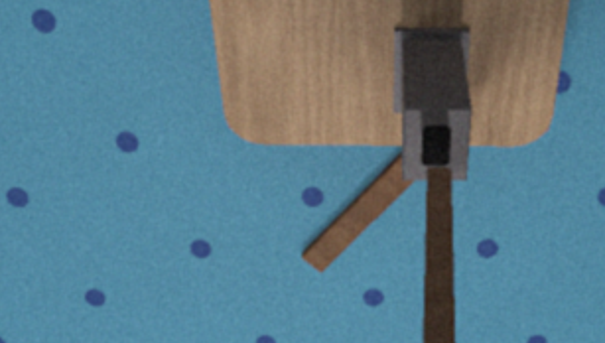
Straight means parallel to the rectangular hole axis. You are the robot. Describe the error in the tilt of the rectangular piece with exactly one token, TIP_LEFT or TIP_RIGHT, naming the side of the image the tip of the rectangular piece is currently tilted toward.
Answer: TIP_RIGHT
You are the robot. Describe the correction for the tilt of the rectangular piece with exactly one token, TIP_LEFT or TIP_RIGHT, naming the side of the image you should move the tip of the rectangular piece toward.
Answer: TIP_LEFT
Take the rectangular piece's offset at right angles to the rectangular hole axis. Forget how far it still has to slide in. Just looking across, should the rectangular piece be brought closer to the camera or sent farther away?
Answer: closer
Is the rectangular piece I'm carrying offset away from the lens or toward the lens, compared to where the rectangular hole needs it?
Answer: It's offset away from the lens.
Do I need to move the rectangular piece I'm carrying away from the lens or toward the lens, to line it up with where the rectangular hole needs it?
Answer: I need to move it toward the lens.
